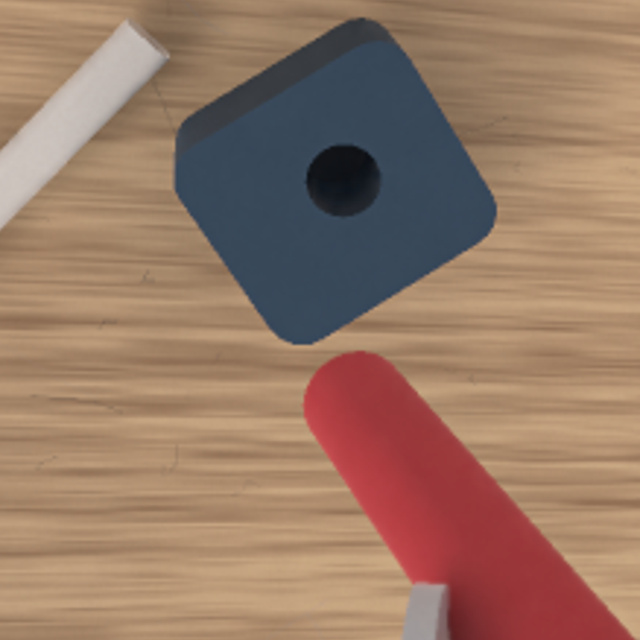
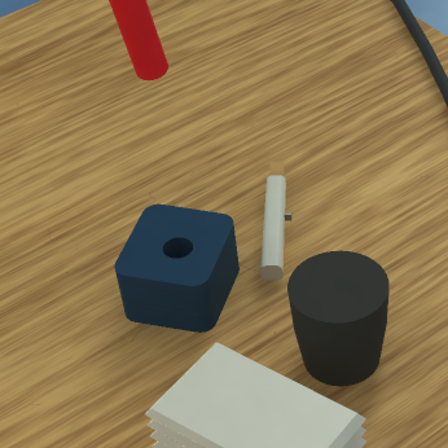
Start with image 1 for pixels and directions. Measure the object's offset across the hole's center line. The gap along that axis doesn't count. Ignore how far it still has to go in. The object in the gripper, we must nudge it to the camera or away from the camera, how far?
To the camera, 3.5 mm.
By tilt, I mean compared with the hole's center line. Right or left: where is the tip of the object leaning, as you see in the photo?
left
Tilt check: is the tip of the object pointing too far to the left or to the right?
left
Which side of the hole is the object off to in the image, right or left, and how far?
Left, 6.5 mm
